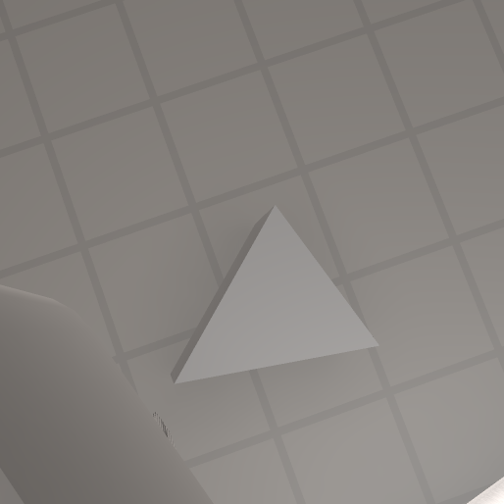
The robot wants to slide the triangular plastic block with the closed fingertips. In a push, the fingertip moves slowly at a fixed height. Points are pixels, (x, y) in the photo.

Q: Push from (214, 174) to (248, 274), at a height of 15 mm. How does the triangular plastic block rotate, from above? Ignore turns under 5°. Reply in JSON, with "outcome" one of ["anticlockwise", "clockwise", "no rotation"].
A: {"outcome": "clockwise"}
